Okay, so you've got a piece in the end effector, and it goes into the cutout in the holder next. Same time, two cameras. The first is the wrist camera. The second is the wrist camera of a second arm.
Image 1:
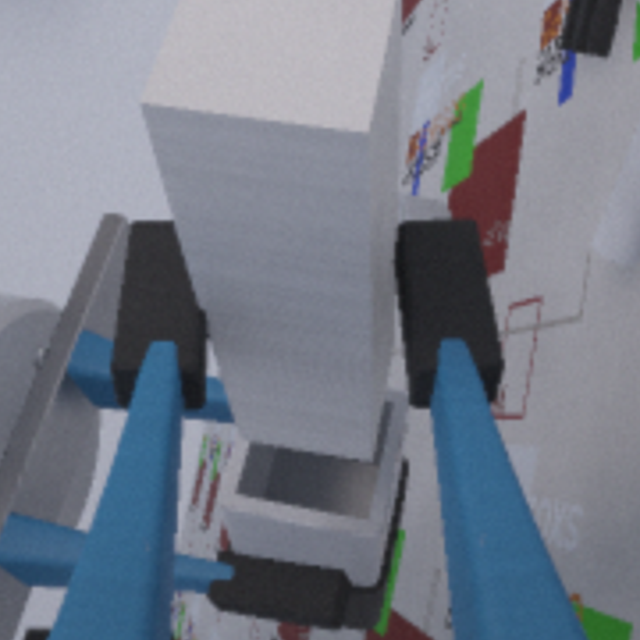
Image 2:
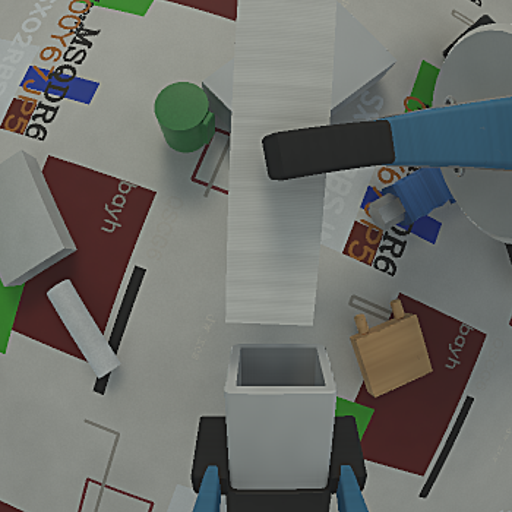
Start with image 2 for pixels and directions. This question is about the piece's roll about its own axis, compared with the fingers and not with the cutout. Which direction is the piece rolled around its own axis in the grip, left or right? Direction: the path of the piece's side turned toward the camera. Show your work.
Across its tip, its midline runs from [228, 306] to [308, 309]
Square in the fingers, that would run from [228, 309] to [306, 306]
So it's rolled about 13° left
So: left

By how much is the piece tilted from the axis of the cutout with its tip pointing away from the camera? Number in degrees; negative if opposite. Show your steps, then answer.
If it were straight, the piece would be seen about 70° from end-on
It's seen about 69° from end-on
Its back end leans 70 - 69 = 1° toward the camera, so its tip points away from the camera
So: 1

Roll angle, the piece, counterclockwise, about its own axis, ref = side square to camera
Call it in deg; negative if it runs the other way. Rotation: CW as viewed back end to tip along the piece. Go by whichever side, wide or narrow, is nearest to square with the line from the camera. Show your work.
Across its tip, its midline runs from [228, 306] to [308, 309]
Square to the camera, that would run from [228, 305] to [308, 310]
So it's rolled about 2° counterclockwise
So: 2

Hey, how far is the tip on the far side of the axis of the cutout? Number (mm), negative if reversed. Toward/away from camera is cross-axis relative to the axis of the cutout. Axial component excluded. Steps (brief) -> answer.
Image 2: tip at [268, 308], cutout at [279, 365]
Image 1: tip at [319, 391], cutout at [316, 448]
Let g be the gap along the axis, d the offset away from image 2's camera, and s the offset to the right in image 2
s ≈ -2.9 mm
In image 2 it looks 13.8 mm out along the axis: 0.88 g + 0.47 d + 0.01 s = 13.8
In image 1 it looks 1.0 mm across the axis (right is positive): 0.96 d - 0.29 s = 1.0
Solving: g = 15.6 mm, d = 0.2 mm
So: 0.2

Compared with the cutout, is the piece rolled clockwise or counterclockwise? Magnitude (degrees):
1 degree counterclockwise

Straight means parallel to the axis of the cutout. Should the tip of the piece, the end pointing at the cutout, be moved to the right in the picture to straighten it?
Yes

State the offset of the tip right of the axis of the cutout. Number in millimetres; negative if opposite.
-2.9

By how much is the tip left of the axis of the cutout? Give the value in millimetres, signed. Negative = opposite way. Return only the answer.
2.9

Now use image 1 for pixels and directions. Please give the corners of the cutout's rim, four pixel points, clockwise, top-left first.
[267, 379], [393, 402], [368, 520], [234, 494]

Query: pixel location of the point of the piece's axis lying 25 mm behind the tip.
[310, 317]

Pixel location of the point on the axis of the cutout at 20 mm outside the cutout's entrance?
[313, 396]

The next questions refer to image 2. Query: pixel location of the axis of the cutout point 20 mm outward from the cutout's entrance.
[280, 290]

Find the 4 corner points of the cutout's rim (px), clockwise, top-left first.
[240, 347], [316, 347], [325, 386], [235, 386]

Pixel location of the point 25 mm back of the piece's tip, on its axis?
[274, 204]

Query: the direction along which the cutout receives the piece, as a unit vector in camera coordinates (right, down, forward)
[0.00, 0.92, 0.39]

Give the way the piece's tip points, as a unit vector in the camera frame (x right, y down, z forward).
[-0.05, 0.91, 0.41]

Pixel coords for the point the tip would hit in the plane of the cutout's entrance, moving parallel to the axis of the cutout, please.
[268, 365]

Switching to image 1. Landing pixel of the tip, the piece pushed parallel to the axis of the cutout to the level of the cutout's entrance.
[321, 432]
